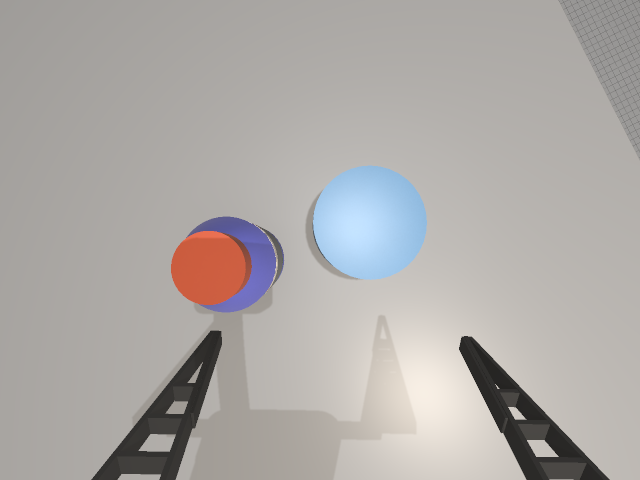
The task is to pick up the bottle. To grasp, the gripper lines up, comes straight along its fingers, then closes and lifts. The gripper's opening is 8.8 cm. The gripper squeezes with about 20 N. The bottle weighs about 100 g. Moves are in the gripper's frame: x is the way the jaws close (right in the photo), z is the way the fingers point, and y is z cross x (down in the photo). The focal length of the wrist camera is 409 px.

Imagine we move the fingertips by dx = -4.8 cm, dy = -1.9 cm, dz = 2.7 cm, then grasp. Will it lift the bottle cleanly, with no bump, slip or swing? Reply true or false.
true

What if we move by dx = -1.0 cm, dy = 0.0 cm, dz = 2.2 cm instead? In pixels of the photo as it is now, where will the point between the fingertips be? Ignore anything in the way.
[313, 306]
